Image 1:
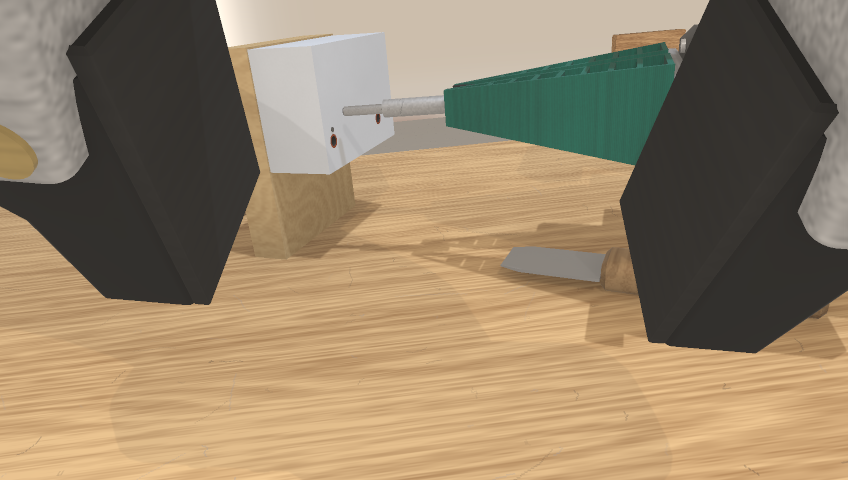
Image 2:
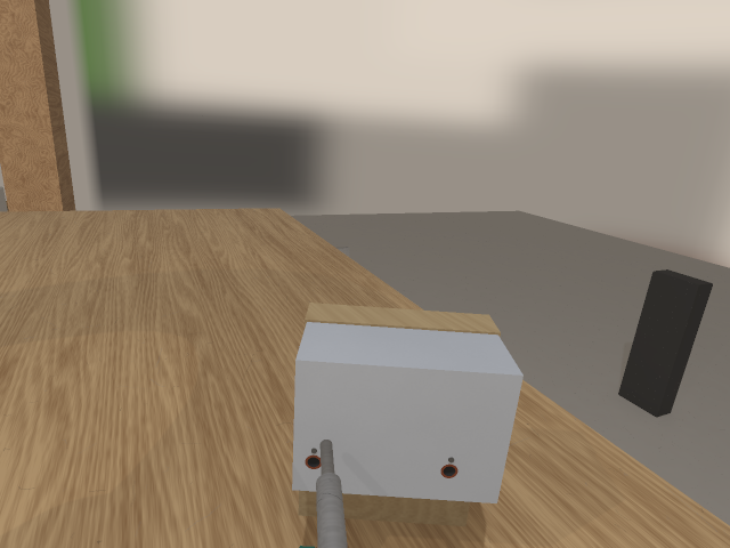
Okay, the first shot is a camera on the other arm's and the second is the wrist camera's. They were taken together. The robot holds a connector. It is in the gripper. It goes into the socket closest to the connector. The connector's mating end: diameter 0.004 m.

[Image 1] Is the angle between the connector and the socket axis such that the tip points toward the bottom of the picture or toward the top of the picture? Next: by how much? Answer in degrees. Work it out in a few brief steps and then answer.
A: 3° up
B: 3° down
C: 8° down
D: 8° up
Tip at (343, 111)
30 mm back along its center line: (412, 106)
If it were straight, that would be at (409, 110)
The difference has a component of 4.1 px toward the top of the picture
At about 2.53 px/mm, that's 4.1 / 2.53 = 1.6 mm
Its tail end leans asin(1.6 / 30) = 3° that way, so its tip points toward the bottom of the picture
=> B
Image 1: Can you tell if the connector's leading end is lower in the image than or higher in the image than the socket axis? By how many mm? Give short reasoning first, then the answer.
Tip at (343, 111), socket at (333, 140)
Gap along the axis ≈ 4.4 mm
Pushed straight in, it lands at (334, 111)
Its miss has a component of 29.4 px toward the top of the picture
Scale that way ≈ 2.4 px/mm
Offset = 29.4 / 2.4 = 12.2 mm
=> 12.2 mm higher
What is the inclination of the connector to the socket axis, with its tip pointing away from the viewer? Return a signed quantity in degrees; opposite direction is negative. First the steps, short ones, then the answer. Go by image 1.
If it were straight, the connector would be seen about 62° from end-on
It's seen about 69° from end-on
Its tail end leans 69 - 62 = 7° away from the viewer, so its tip points toward the viewer
=> -7
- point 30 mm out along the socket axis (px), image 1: (398, 141)
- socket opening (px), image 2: (313, 462)
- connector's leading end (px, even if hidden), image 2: (326, 443)
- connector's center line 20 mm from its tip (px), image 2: (328, 488)
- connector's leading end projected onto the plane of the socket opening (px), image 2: (327, 434)
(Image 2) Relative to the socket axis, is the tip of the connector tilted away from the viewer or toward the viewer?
away
